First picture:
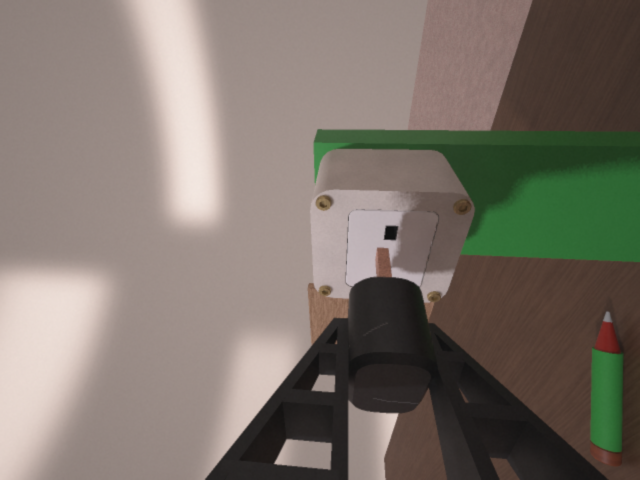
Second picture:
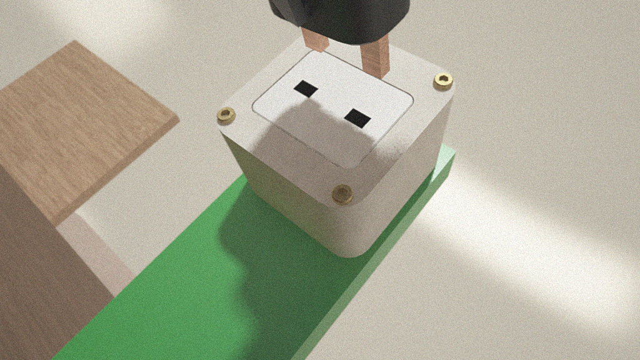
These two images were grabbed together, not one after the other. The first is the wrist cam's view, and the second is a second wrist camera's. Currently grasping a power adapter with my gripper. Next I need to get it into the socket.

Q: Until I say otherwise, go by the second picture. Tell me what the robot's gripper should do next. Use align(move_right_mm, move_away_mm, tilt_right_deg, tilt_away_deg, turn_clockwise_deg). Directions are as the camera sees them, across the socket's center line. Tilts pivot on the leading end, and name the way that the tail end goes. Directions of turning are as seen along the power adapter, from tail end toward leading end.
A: align(-6.1, -1.4, 4, -3, 0)
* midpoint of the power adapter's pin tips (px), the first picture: (378, 273)
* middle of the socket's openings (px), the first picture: (387, 253)
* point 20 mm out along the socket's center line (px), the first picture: (392, 287)
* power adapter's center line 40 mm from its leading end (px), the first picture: (387, 380)
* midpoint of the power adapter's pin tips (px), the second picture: (345, 59)
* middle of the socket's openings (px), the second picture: (330, 103)
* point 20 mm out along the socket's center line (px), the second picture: (323, 55)
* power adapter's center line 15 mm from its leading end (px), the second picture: (338, 13)
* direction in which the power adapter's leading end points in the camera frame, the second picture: [0.18, 0.53, 0.83]
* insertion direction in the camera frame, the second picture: [0.11, 0.50, 0.86]
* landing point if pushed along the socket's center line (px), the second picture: (349, 97)
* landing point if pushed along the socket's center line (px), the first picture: (376, 246)

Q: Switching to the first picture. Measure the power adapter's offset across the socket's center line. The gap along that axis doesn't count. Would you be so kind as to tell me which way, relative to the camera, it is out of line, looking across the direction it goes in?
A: Toward the camera
